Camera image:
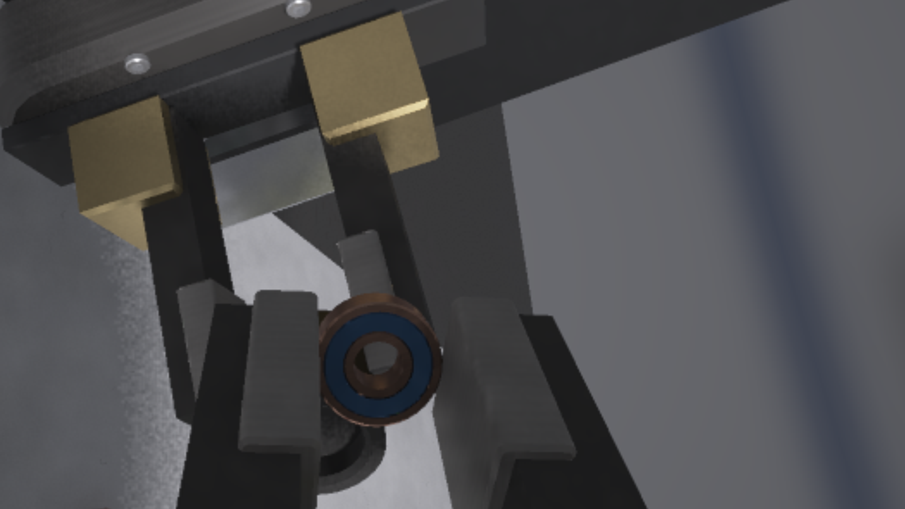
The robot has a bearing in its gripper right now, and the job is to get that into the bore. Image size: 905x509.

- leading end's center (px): [374, 352]
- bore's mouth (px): [315, 448]
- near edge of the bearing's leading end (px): [370, 292]
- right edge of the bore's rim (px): [364, 445]
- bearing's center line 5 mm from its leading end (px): [377, 363]
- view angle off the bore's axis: 46°
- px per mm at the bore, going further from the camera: 4.2
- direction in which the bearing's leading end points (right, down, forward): [-0.03, -0.17, 0.98]
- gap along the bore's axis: 12.0 mm
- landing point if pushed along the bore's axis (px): [367, 302]
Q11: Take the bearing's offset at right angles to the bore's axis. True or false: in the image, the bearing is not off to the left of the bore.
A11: True
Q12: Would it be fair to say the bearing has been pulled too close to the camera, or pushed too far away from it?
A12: pulled
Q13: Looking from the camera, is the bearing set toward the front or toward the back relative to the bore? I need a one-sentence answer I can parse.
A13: It is set toward the front.
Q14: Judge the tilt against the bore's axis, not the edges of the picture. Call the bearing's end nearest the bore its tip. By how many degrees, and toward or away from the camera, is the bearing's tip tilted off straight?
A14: 22 degrees, away from the camera.
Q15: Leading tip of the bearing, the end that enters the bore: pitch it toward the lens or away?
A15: Toward the lens
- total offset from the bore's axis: 31.2 mm
